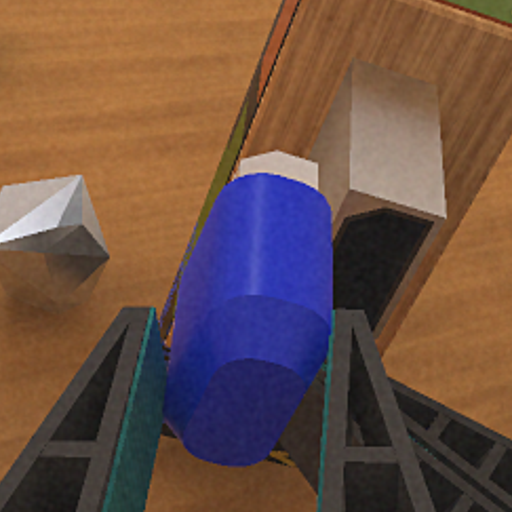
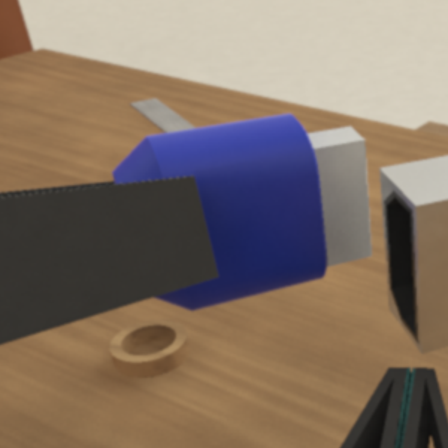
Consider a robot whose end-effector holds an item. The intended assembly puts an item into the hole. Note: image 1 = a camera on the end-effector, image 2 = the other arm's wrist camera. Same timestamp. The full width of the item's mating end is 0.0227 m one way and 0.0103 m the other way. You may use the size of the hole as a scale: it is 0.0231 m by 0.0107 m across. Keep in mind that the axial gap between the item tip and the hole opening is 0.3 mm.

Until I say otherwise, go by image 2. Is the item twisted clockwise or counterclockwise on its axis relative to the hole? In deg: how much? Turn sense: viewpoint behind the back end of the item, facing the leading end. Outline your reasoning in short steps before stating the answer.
Across its leading end, its midline runs from (354, 128) to (362, 242)
Matched to the hole, that would run from (353, 127) to (362, 243)
So it's rolled about 2° clockwise
Final answer: 2° clockwise
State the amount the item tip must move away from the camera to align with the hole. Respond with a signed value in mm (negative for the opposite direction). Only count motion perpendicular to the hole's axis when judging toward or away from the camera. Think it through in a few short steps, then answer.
Image 2: leading end at (358, 188), hole at (401, 262)
Image 1: leading end at (256, 208), hole at (364, 268)
Let g be the gap along the axis, d the offset away from image 2's camera, and s the offset downward in image 2
s ≈ -13.9 mm
In image 2 it looks 4.2 mm out along the axis: 0.95 g + 0.3 d + 0.02 s = 4.2
In image 1 it looks -15.7 mm across the axis (right is positive): -0.99 d + 0.14 s = -15.7
Solving: g = 0.3 mm, d = 13.9 mm
Final answer: -13.9
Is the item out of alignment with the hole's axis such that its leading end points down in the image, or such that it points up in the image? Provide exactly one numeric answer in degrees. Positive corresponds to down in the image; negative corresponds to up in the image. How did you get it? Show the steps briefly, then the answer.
Leading end at (358, 188)
20 mm back along its center line: (246, 211)
If it were straight, that would be at (245, 209)
The difference has a component of 1.7 px down in the image
At about 6.02 px/mm, that's 1.7 / 6.02 = 0.3 mm
Its back end leans asin(0.3 / 20) = 1° that way, so its leading end points up in the image
Final answer: -1
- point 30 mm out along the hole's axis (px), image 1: (362, 421)
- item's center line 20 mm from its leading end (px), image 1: (250, 306)
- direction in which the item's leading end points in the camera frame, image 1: [-0.02, -0.66, 0.75]
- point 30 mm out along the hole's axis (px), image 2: (215, 306)
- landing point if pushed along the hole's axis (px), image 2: (359, 187)
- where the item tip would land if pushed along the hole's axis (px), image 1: (257, 207)
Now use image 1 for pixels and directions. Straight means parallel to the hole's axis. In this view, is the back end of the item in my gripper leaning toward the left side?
No
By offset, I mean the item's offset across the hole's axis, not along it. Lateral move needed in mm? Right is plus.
16.5 mm
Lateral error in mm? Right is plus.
-16.5 mm
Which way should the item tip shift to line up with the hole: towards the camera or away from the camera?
away
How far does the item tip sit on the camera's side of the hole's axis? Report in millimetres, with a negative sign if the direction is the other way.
10.7
